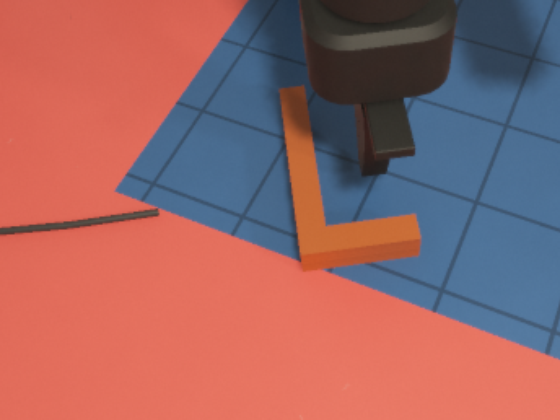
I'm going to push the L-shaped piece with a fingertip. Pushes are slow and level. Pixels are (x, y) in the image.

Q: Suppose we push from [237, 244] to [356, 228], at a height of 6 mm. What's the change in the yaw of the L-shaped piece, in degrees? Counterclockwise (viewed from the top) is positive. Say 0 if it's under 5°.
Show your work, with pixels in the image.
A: In the image, it goes mostly right.
The center of mass is at [323, 192].
The push's line passes below the center of mass.
Pushing right, below the center of mass, turns it counterclockwise.
Answer: 29
